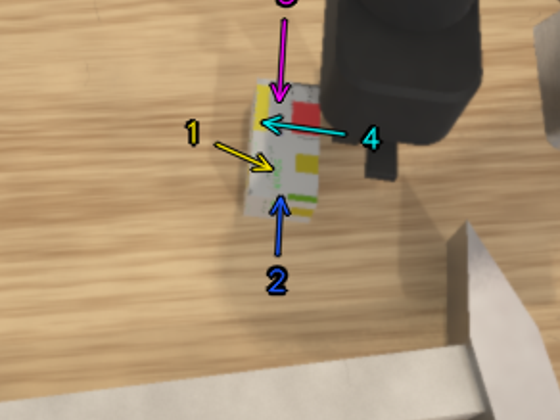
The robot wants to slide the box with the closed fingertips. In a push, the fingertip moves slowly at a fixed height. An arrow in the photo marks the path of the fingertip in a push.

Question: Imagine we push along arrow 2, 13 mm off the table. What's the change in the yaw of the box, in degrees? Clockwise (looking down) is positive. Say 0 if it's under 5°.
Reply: 0
